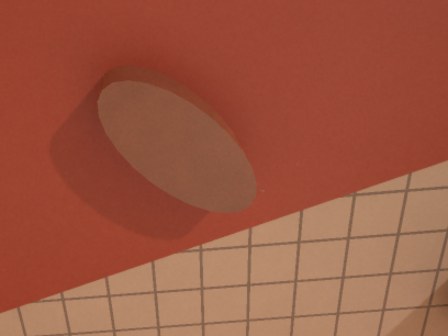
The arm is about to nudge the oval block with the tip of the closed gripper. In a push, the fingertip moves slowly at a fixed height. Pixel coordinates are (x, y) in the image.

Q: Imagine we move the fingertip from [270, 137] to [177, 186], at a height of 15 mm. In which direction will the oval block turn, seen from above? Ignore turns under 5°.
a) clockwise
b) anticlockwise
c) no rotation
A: a
